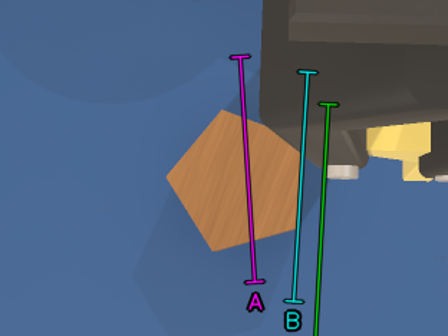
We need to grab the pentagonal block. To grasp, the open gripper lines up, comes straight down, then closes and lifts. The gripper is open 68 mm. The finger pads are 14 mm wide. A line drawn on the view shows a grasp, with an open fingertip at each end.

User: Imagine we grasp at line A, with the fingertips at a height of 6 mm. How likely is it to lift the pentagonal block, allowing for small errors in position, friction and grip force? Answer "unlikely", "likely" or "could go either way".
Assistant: likely
